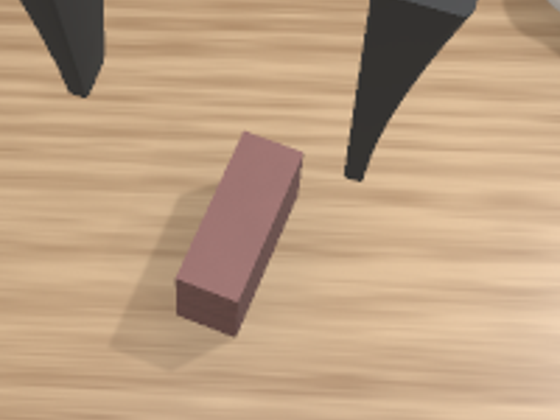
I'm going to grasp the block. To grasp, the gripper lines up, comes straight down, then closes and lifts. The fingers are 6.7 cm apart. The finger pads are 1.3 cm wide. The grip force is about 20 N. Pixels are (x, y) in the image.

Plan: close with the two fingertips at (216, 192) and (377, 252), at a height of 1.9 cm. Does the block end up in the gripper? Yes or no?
Yes
